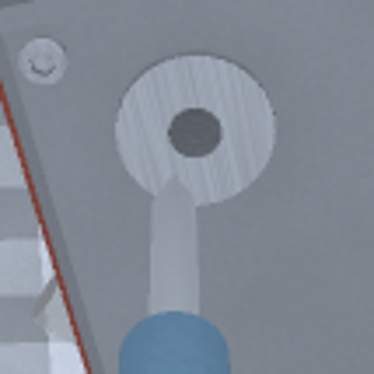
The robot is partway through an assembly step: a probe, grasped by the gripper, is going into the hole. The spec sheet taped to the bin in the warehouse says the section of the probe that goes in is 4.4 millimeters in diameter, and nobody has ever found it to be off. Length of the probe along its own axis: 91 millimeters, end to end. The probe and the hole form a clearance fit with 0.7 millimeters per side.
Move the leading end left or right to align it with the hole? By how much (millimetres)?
2.3 mm right
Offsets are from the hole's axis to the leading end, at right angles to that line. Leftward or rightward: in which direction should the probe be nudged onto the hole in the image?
Rightward
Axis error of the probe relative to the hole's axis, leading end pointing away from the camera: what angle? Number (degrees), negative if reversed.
0
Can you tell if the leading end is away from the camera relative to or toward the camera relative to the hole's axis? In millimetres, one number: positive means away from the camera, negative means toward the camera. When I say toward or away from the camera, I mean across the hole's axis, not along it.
+3.4
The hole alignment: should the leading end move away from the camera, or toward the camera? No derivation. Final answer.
Toward
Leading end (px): (174, 178)
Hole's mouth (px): (195, 133)
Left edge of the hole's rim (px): (168, 133)
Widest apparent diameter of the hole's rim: 54 px
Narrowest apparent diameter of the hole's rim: 50 px
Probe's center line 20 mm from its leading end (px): (174, 270)
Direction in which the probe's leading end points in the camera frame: [0.00, -0.55, 0.84]
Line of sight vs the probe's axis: 25 degrees
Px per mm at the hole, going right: 9.4
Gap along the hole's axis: 4.0 mm
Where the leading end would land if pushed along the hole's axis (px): (174, 162)
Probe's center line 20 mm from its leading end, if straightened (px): (174, 270)
